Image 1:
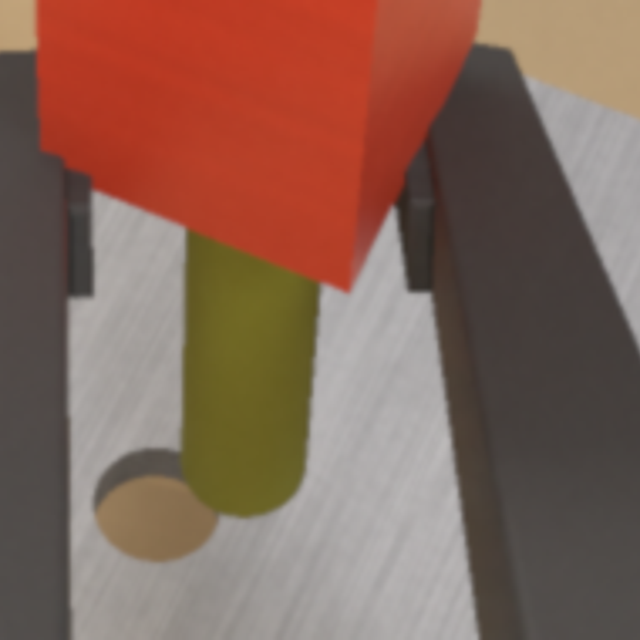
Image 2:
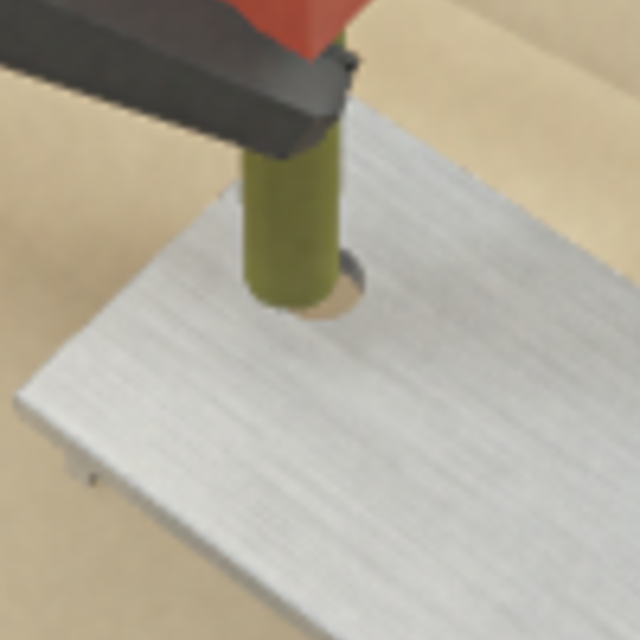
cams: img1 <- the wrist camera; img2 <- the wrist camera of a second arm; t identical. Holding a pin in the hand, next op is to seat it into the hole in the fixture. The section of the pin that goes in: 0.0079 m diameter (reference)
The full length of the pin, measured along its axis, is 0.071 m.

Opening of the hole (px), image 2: [317, 280]
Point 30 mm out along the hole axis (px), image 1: [170, 252]
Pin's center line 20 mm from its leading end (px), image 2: [291, 124]
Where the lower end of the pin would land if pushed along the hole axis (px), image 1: [237, 524]
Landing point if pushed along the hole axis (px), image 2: [287, 326]
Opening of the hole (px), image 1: [156, 504]

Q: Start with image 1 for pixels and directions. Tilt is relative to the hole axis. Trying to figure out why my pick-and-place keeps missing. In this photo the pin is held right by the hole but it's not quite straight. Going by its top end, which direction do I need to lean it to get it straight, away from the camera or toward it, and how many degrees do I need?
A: Away from the camera, 3°
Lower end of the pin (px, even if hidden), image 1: [243, 464]
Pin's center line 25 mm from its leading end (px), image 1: [253, 264]

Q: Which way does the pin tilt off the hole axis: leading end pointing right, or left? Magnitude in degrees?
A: 1 deg right
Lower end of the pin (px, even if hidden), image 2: [290, 275]
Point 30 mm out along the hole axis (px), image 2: [336, 65]

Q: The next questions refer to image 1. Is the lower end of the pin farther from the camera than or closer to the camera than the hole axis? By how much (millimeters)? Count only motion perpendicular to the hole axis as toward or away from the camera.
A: 1.0 mm closer

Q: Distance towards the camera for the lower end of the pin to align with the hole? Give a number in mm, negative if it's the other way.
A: -1.0
